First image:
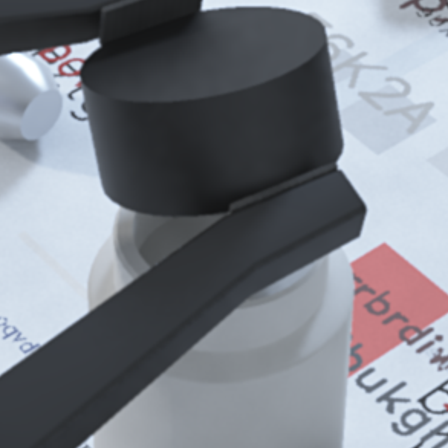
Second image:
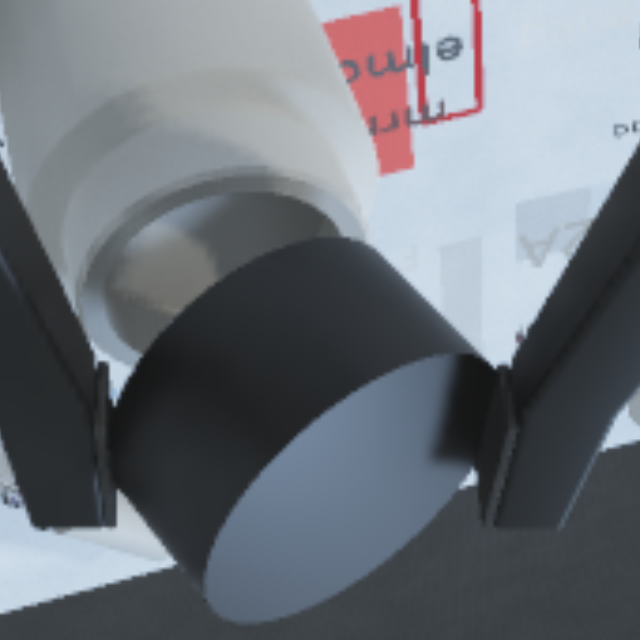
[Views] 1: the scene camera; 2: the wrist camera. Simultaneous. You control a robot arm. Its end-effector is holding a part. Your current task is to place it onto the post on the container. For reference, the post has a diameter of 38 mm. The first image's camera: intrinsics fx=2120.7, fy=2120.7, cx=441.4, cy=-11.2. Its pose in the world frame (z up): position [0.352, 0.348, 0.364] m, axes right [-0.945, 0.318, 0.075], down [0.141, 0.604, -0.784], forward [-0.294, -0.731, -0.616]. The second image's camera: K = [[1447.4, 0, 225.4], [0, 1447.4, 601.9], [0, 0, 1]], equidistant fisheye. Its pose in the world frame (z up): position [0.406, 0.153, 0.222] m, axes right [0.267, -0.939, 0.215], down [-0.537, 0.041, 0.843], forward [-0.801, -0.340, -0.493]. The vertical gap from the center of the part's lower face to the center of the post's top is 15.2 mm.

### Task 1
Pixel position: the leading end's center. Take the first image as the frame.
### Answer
(223, 162)
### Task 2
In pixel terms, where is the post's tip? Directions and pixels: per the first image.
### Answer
(222, 226)
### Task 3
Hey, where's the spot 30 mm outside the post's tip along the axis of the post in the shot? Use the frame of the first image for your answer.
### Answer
(224, 97)
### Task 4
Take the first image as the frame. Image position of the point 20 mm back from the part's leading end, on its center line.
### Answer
(203, 53)
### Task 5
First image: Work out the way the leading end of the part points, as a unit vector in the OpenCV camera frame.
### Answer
[0.13, 0.93, 0.33]
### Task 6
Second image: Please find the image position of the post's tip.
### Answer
(226, 283)
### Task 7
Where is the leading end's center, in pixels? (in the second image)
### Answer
(254, 375)
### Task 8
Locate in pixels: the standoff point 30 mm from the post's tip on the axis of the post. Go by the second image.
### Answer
(284, 475)
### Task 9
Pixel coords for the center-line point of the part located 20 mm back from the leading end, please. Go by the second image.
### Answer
(356, 492)
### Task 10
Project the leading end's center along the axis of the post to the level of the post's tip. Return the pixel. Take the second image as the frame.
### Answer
(226, 283)
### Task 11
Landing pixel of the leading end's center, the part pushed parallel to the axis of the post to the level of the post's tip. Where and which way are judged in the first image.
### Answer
(222, 226)
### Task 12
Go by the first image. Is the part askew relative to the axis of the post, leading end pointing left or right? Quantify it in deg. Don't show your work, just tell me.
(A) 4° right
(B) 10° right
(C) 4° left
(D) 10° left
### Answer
B
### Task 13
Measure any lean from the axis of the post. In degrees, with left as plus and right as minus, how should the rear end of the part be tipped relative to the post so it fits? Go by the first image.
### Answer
-10°
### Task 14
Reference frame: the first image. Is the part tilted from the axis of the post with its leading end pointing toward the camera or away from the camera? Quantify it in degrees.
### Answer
toward, 19°
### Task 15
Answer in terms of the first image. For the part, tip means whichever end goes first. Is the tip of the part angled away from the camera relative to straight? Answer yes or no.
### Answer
no
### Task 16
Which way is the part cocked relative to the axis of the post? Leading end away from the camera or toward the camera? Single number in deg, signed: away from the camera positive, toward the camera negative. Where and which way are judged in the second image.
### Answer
-5
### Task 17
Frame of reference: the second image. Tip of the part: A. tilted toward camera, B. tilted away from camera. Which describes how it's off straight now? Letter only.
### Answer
A
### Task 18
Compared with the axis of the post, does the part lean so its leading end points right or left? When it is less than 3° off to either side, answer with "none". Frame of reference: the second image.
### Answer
left
